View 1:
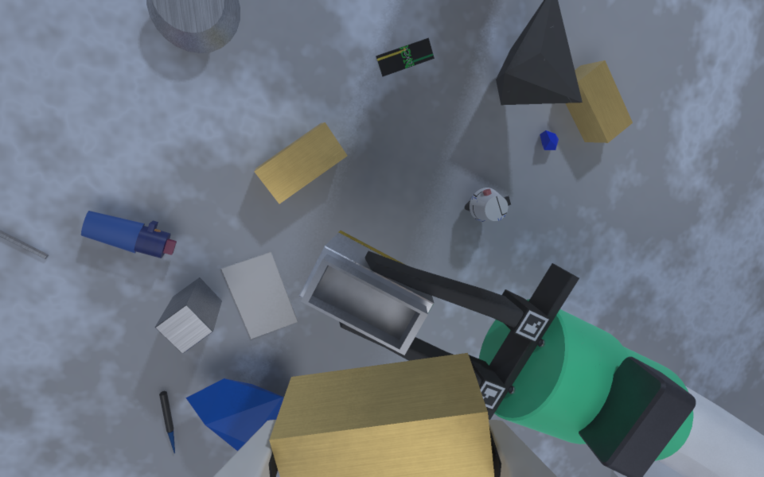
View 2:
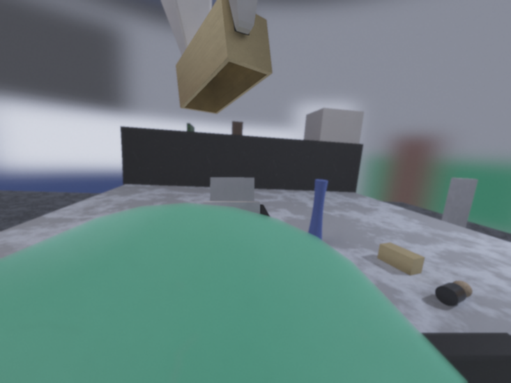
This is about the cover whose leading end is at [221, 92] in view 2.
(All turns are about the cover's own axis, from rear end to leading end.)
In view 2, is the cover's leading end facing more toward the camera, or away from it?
toward

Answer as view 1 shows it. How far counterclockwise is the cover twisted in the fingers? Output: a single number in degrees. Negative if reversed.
9
